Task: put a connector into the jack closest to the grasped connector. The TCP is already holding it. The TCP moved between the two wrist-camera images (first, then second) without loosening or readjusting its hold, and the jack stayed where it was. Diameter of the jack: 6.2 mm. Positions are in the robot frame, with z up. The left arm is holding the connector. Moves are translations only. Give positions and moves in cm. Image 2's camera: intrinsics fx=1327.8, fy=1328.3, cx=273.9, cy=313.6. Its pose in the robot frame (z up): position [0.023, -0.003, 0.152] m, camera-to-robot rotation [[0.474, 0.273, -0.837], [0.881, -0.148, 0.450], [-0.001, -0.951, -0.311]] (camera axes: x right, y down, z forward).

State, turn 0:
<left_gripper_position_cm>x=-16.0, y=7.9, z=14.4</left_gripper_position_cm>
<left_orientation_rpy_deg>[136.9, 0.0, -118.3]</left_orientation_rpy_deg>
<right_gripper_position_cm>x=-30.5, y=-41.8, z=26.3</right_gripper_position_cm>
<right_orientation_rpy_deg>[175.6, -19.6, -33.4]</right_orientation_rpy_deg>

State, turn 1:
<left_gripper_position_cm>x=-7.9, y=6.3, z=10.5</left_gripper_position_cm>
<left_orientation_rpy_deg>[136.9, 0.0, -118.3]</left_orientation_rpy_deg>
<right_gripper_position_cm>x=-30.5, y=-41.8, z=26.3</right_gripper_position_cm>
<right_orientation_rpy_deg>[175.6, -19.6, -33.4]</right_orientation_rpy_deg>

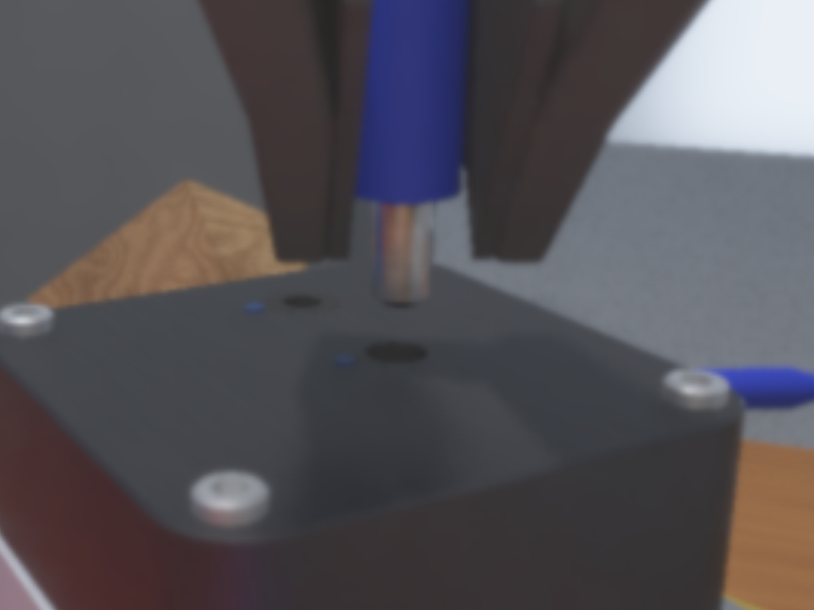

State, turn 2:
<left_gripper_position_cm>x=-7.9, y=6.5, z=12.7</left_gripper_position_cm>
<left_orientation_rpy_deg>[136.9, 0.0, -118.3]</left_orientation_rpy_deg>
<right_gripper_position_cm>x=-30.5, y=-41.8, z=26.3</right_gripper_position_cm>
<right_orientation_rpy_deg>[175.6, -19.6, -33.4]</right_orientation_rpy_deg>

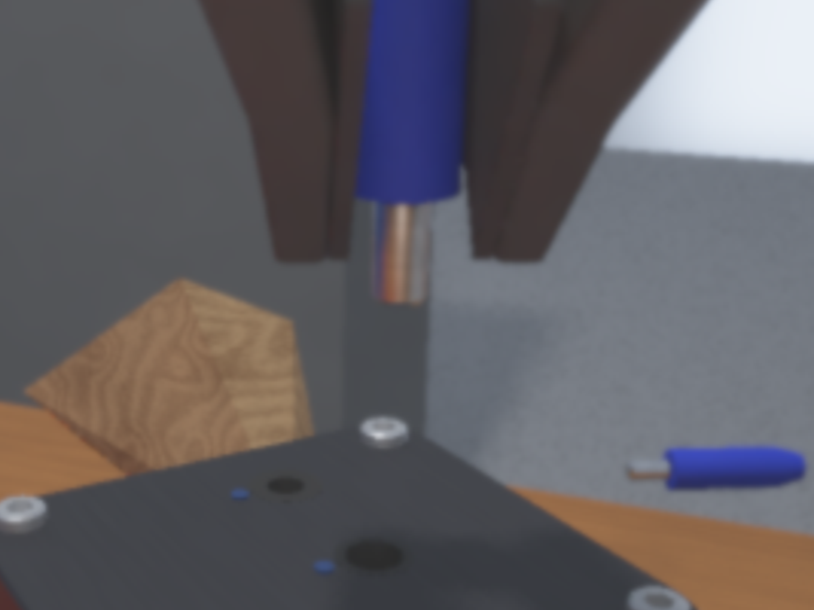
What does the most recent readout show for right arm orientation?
[175.6, -19.6, -33.4]

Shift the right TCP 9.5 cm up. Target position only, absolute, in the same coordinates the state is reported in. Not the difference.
x=-30.5, y=-41.8, z=35.8
